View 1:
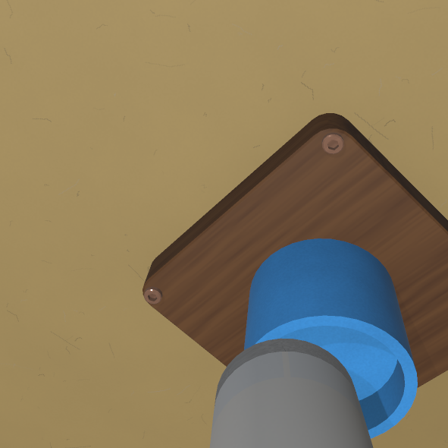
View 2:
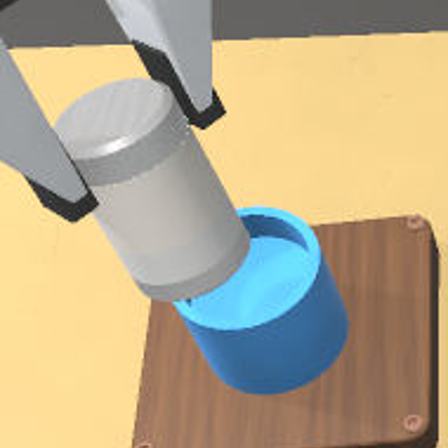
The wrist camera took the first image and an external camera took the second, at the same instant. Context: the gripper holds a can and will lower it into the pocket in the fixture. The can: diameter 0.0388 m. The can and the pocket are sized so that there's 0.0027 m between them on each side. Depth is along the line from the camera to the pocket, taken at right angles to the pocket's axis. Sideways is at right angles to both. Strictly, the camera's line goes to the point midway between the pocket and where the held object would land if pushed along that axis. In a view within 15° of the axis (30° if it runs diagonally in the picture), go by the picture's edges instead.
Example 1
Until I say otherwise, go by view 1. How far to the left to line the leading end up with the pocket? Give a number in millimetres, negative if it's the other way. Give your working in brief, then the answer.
Leading end at (285, 399), pocket at (327, 384)
Gap along the axis ≈ 10.6 mm
Pushed straight in, it lands at (285, 371)
Its miss has a component of 41.8 px to the left
Scale that way ≈ 3.42 px/mm
Offset = 41.8 / 3.42 = 12.2 mm
Answer: -12.2
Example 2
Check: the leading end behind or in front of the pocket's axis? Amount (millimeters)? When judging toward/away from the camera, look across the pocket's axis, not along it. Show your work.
View 1: leading end at (285, 399), pocket at (327, 384)
View 2: leading end at (196, 264), pocket at (243, 266)
Let g be the gap along the axis, d the offset away from view 1's camera, and s the offset to the right in view 1
s ≈ -12.2 mm
In view 1 it looks 3.7 mm out along the axis: 0.71 g + 0.7 d + 0.03 s = 3.7
In view 2 it looks 6.7 mm out along the axis: 0.66 g - 0.68 d + 0.31 s = 6.7
Solving: g = 10.7 mm, d = -5.0 mm
Answer: in front, 5.0 mm
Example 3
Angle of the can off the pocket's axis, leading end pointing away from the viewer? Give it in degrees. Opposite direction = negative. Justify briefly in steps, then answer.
If it were straight, the can would be seen about 47° from end-on
It's seen about 32° from end-on
Its tail end leans 47 - 32 = 15° toward the viewer, so its leading end points away from the viewer
Answer: 15
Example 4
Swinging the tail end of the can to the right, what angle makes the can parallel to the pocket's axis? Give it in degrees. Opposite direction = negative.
-4
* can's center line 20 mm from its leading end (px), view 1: (289, 446)
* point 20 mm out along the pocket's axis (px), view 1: (332, 441)
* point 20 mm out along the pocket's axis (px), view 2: (225, 229)
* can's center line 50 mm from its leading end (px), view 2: (125, 142)
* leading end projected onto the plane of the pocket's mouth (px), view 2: (207, 284)
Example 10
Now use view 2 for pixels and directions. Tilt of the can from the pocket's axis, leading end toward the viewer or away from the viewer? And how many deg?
toward, 15°
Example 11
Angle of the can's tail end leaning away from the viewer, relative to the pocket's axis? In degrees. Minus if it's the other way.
15
